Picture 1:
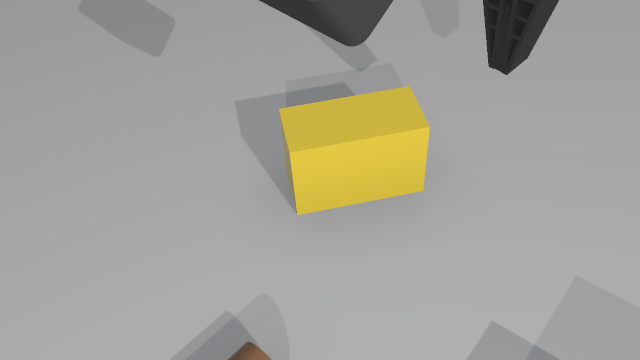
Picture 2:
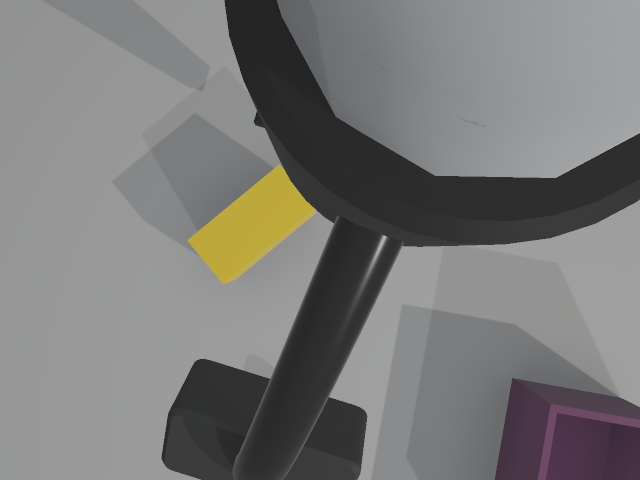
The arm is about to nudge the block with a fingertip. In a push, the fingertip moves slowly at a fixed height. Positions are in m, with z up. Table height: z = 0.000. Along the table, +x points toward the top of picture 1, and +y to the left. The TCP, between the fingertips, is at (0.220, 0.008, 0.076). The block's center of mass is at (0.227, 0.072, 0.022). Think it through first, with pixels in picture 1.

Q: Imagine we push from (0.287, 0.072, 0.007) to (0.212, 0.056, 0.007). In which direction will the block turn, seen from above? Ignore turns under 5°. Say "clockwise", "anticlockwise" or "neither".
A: Center of mass: (352, 151)
Path: (349, 95) to (386, 194)
Looking along the push, its line passes 0.012 m left of the center of mass.
Pushing on the left turns it clockwise.
Answer: clockwise
